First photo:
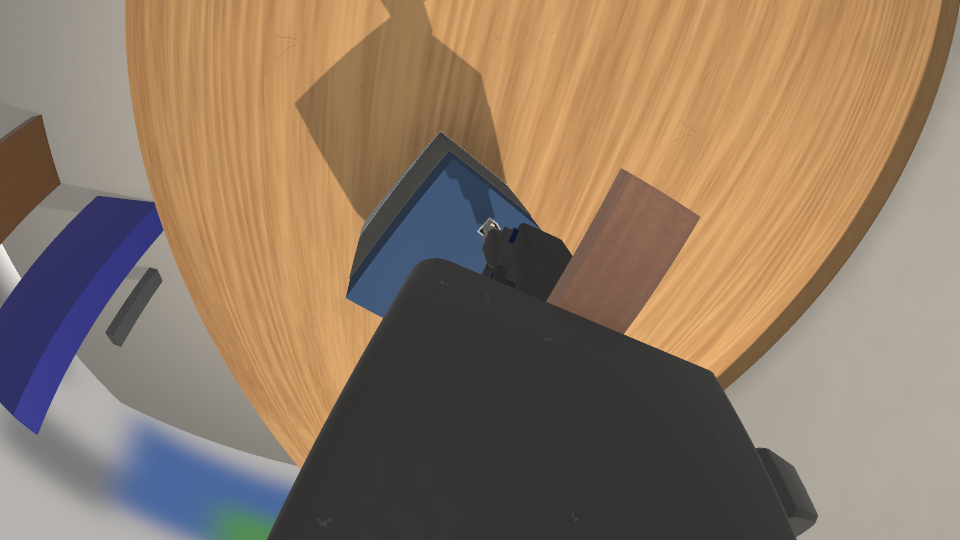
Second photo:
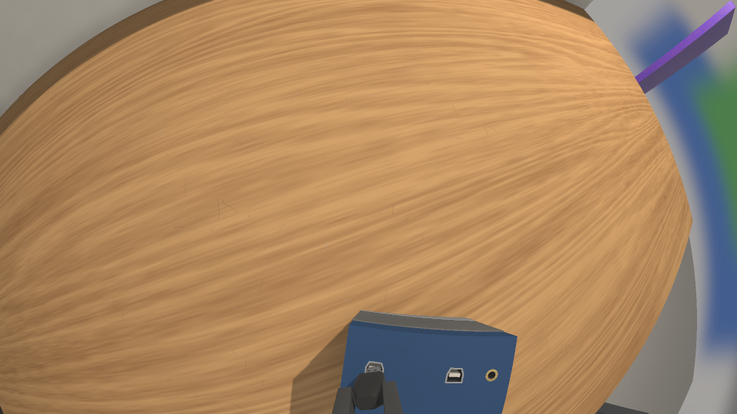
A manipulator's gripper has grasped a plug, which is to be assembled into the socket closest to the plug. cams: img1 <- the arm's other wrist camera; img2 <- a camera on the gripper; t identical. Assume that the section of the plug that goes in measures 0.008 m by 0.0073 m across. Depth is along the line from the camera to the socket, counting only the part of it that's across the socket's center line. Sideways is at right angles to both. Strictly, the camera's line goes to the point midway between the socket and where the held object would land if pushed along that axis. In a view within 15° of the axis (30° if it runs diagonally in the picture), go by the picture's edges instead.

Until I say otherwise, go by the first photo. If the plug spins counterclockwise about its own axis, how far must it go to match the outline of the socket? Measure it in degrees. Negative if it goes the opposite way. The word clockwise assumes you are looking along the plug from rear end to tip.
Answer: -18

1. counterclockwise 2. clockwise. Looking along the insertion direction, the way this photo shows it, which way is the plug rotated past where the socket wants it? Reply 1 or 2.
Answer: 1

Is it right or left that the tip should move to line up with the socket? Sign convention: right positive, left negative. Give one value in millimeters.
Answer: 0.2

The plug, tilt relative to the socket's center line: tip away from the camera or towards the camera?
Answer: away

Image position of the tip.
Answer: (491, 233)

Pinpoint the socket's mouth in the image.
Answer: (489, 229)

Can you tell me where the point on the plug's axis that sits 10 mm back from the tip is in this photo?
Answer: (495, 240)

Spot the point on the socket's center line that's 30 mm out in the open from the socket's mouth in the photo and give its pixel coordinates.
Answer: (503, 257)

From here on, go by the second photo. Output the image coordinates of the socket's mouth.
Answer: (374, 369)

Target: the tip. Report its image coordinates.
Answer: (374, 372)

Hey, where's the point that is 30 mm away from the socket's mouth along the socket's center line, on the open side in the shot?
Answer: (372, 389)

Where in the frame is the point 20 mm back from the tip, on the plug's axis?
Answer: (370, 388)

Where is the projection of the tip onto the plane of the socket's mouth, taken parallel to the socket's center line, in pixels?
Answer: (374, 369)

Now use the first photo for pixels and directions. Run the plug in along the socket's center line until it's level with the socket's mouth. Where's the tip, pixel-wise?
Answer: (489, 229)
